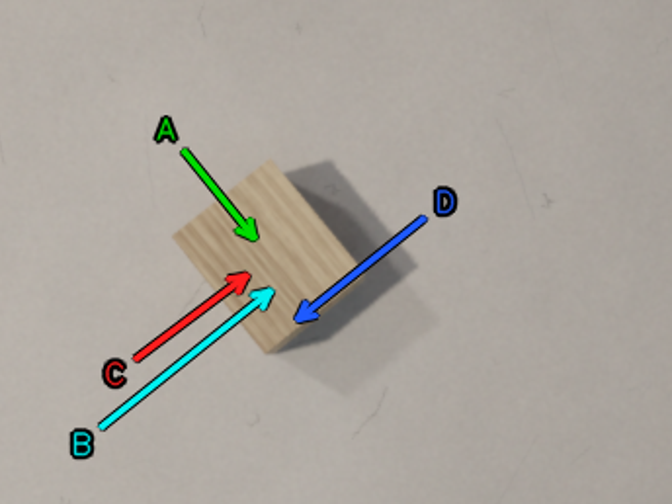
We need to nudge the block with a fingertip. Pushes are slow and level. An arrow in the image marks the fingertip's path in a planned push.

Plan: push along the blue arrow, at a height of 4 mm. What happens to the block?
It slides, and turns clockwise by about 45° (seen from above).
